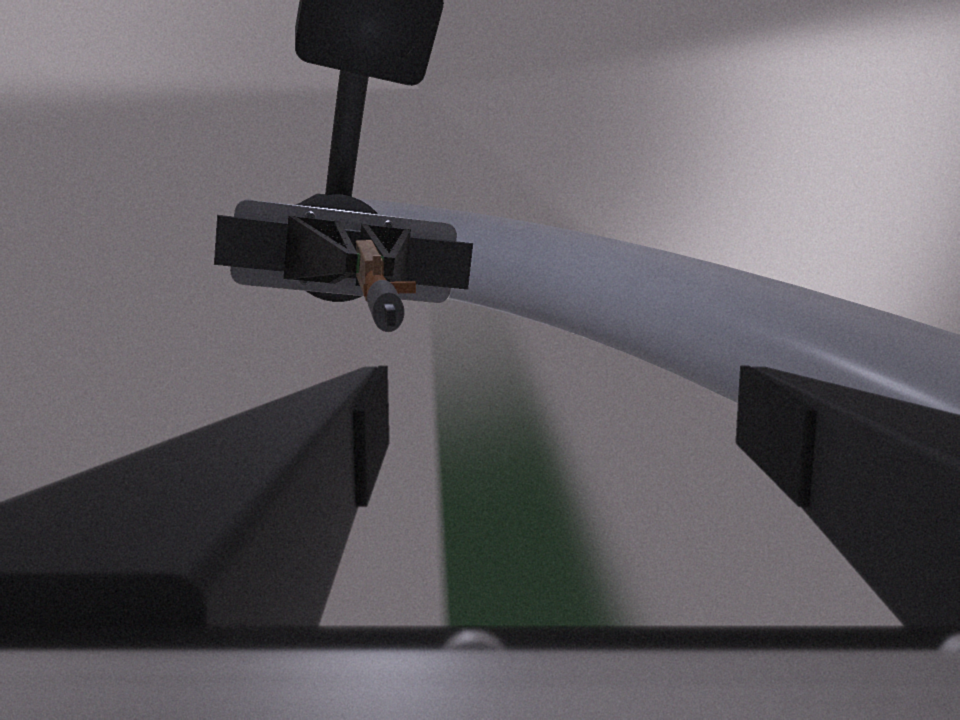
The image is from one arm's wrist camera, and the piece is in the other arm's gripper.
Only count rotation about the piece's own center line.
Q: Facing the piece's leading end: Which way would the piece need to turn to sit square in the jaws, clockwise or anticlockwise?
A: clockwise
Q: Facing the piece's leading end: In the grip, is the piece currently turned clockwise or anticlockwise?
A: anticlockwise
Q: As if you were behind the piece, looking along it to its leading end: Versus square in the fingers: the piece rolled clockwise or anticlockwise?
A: clockwise
